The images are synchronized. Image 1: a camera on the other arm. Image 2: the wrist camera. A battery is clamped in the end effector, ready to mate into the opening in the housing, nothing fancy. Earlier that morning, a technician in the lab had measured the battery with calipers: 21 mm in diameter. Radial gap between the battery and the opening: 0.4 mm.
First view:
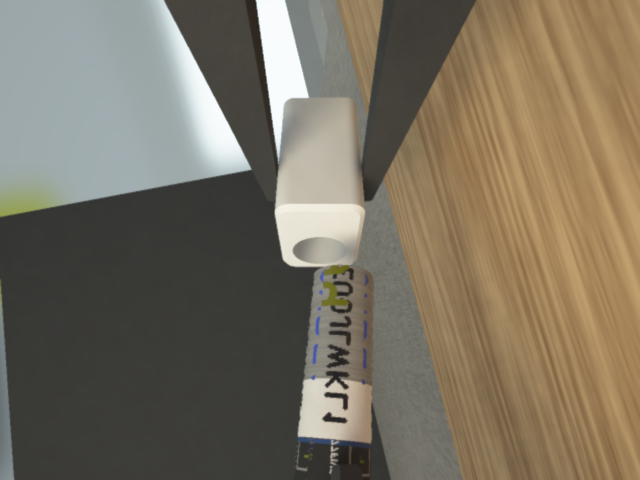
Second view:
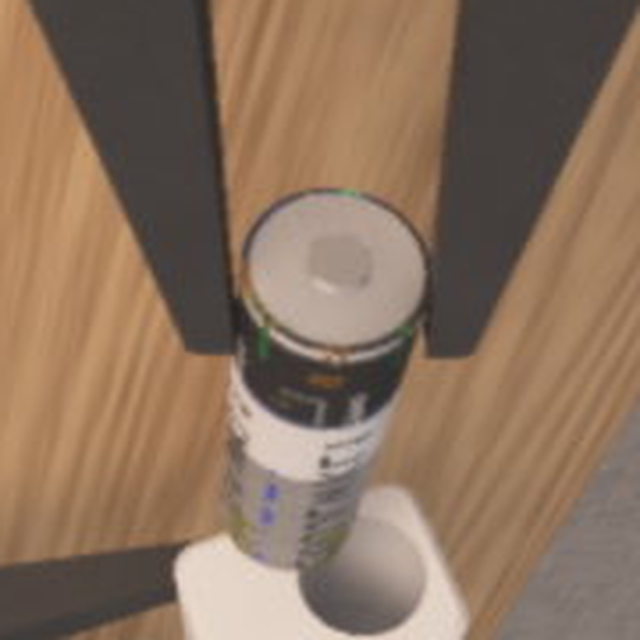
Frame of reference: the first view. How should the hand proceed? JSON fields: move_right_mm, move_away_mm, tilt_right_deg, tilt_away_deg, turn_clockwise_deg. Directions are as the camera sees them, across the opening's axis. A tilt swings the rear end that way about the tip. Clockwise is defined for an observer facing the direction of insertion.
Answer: {"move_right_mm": -8.7, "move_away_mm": 10.0, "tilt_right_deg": 5, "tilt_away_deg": -2, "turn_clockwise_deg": 0}
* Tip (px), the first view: [343, 276]
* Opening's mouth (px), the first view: [319, 251]
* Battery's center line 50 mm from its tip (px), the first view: [334, 436]
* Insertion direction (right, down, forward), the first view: [0.00, -0.85, 0.52]
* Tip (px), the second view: [288, 509]
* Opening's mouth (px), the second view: [362, 575]
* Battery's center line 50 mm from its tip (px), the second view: [319, 356]
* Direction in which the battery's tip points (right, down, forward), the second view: [-0.12, 0.38, 0.92]
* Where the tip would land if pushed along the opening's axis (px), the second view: [287, 550]
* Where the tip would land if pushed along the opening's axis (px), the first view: [342, 237]
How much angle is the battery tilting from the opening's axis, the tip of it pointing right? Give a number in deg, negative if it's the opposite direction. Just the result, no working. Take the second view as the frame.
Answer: -4
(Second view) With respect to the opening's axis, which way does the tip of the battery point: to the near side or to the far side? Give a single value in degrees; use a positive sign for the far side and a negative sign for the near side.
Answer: 3
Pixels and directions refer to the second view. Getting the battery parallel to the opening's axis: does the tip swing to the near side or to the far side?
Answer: Near side
